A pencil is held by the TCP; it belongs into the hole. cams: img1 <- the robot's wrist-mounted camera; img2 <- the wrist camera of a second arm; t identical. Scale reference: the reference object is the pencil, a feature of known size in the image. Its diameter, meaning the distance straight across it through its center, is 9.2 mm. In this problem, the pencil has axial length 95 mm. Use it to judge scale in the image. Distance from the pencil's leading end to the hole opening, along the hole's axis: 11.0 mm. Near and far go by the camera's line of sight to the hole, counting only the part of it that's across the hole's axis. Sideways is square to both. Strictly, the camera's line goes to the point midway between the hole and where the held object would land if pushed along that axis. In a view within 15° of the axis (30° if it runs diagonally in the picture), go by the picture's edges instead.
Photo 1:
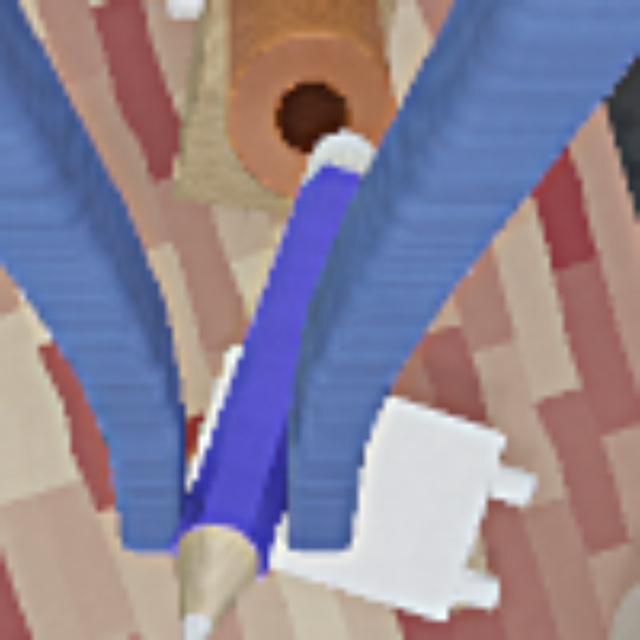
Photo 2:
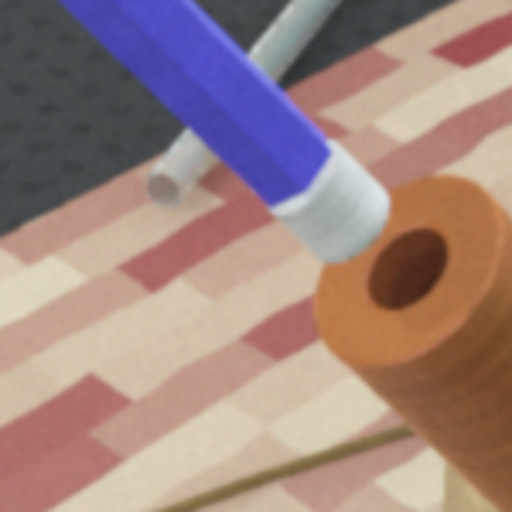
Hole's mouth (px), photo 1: (311, 119)
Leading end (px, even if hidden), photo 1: (346, 163)
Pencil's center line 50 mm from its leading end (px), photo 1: (279, 369)
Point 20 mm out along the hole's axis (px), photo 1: (317, 187)
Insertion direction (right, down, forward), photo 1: [-0.01, -0.69, 0.72]
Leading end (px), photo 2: (358, 232)
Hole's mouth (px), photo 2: (405, 265)
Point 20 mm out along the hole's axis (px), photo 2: (295, 154)
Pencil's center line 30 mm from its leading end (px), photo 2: (157, 31)
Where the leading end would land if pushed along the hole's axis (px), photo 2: (417, 292)
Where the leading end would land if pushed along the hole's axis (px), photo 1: (342, 127)

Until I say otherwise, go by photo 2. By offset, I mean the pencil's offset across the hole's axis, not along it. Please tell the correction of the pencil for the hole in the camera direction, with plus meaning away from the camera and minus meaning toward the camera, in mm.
+4.1 mm

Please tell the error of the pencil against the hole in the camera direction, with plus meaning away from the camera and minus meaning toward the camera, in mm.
-4.1 mm

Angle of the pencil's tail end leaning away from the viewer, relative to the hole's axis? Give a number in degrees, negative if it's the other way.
11

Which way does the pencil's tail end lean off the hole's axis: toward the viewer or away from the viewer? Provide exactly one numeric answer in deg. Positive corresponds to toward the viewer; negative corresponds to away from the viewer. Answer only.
-11

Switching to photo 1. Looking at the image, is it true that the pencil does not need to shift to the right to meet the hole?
Yes

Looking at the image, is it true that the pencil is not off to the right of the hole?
No
